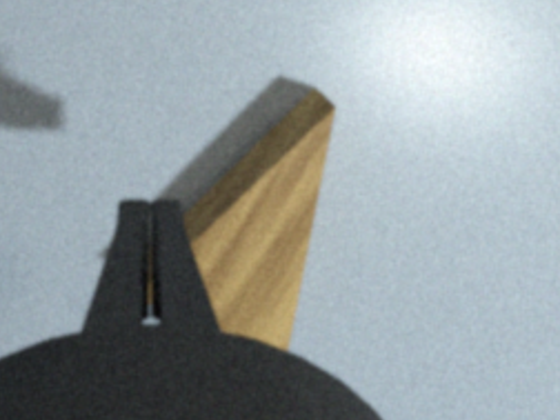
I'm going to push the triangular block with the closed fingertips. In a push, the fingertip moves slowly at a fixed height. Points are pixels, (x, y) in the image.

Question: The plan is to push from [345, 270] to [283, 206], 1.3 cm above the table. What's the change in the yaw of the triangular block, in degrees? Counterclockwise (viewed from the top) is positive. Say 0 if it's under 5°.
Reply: 22
